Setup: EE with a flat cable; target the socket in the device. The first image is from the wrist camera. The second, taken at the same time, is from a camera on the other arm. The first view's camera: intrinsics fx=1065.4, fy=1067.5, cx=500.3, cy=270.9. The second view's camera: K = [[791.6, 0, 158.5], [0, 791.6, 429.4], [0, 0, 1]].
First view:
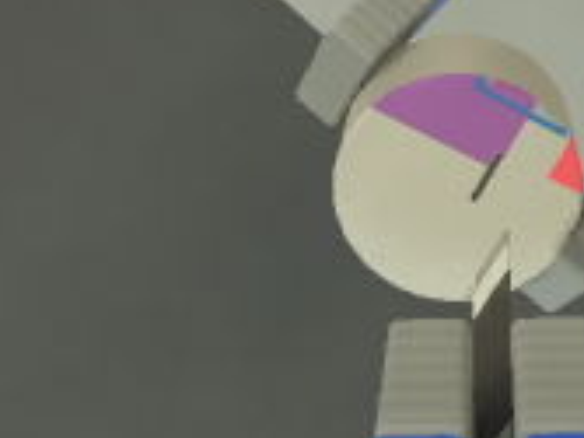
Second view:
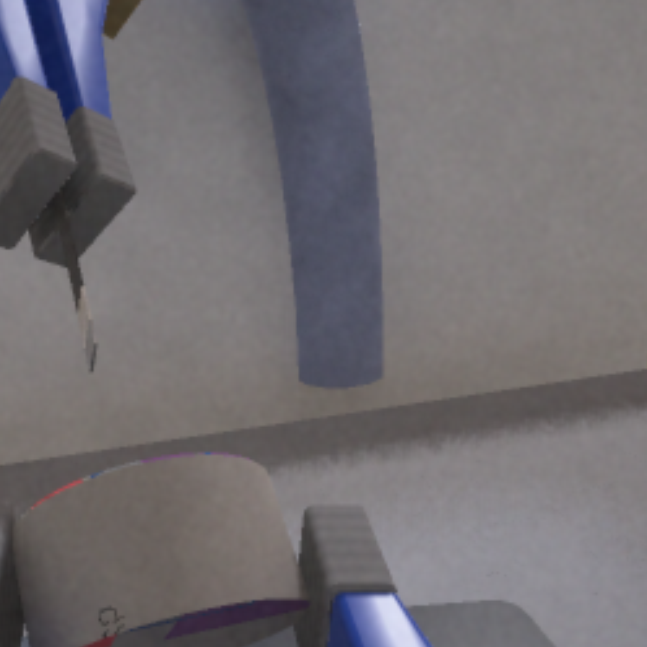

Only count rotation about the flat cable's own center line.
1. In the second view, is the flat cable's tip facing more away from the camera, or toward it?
Toward
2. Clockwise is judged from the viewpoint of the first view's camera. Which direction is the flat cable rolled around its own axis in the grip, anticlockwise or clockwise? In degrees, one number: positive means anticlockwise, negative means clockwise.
-30
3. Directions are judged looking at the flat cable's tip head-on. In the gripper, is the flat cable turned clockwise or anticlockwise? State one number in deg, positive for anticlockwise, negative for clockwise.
+30
